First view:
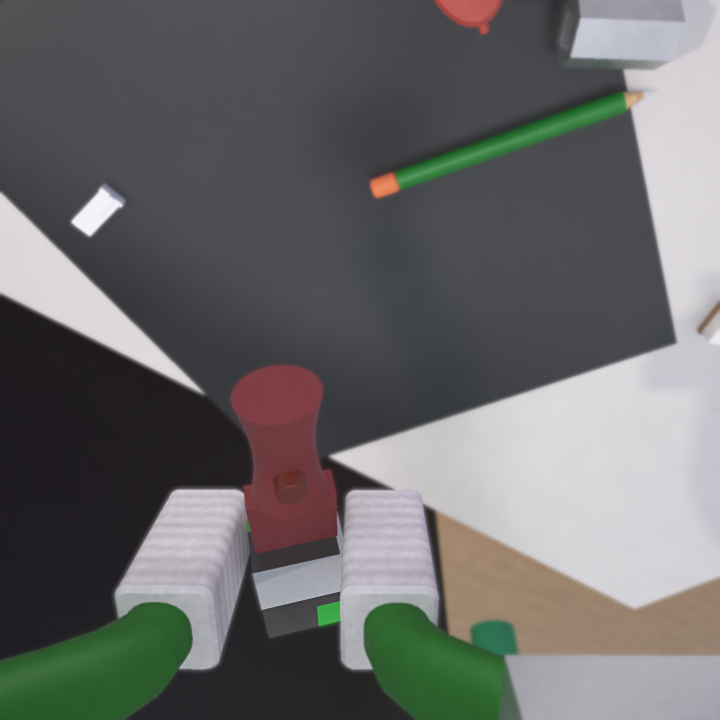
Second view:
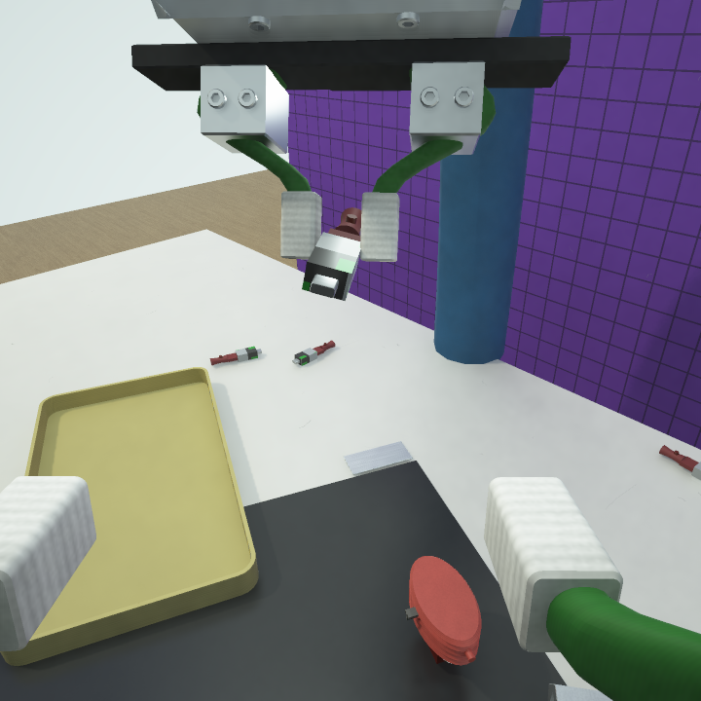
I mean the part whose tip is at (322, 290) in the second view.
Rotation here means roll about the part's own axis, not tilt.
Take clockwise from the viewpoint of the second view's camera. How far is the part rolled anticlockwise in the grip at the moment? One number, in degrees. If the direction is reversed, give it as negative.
-14

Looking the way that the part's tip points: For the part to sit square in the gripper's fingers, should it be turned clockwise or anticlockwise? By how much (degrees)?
Clockwise, 14°
